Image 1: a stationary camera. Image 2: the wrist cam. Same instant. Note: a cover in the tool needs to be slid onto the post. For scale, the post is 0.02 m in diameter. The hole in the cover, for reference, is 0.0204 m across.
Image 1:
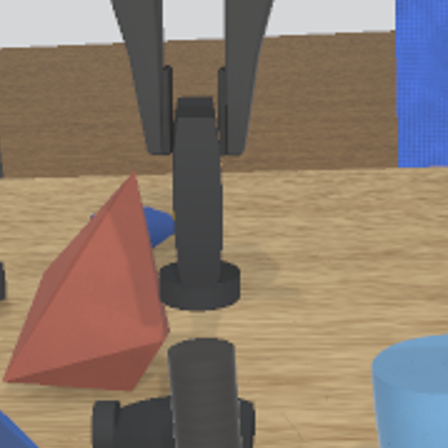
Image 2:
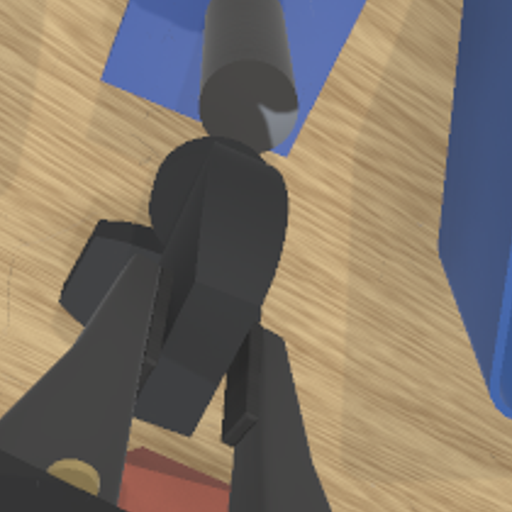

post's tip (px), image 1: (200, 349)
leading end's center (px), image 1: (199, 297)
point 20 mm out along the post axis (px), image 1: (195, 285)
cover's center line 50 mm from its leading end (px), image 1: (195, 132)
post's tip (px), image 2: (248, 108)
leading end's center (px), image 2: (215, 193)
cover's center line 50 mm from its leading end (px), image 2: (196, 335)
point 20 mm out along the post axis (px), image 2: (250, 150)
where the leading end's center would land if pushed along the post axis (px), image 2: (216, 169)
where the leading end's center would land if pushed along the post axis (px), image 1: (202, 331)
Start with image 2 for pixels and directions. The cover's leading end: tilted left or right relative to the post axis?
right
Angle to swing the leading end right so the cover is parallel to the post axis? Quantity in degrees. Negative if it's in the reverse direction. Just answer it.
-3
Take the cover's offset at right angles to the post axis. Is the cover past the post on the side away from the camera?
Yes
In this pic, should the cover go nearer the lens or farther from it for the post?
Nearer
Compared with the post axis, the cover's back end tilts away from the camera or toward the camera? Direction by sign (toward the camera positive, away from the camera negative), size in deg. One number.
1
